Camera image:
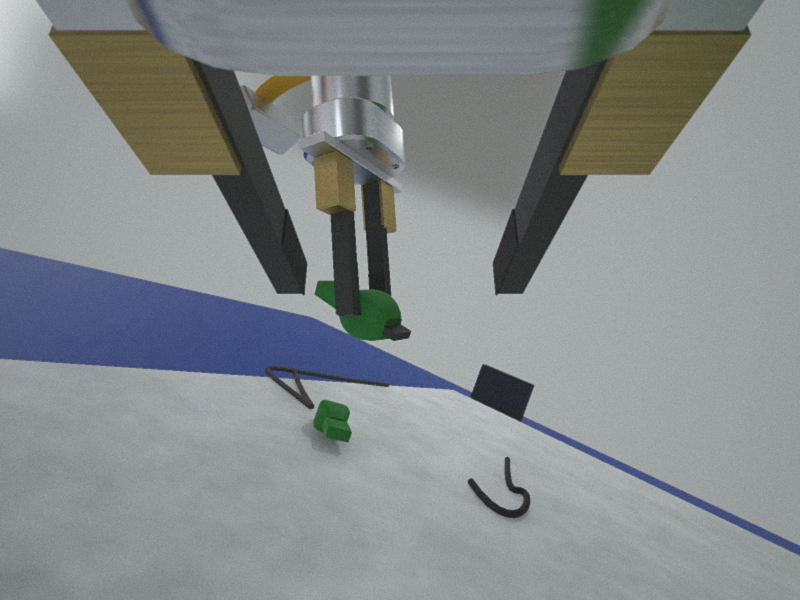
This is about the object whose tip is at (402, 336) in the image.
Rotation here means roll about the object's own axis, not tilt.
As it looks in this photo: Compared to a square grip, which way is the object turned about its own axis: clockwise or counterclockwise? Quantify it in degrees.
Counterclockwise, 14°
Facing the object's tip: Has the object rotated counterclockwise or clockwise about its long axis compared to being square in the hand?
Counterclockwise
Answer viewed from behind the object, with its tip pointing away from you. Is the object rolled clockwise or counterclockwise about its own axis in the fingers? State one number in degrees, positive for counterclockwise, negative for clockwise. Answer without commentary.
-14
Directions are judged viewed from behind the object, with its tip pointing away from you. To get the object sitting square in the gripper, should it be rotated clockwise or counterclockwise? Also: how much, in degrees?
Counterclockwise, 14°
